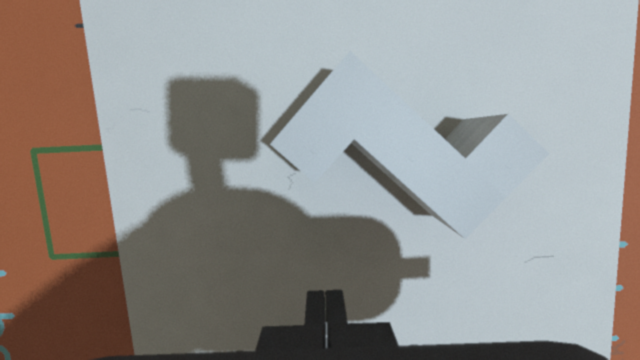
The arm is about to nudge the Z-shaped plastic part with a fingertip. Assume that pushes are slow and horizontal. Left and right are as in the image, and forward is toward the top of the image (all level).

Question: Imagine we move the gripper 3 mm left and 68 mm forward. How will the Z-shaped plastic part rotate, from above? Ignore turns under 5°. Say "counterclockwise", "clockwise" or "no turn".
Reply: clockwise
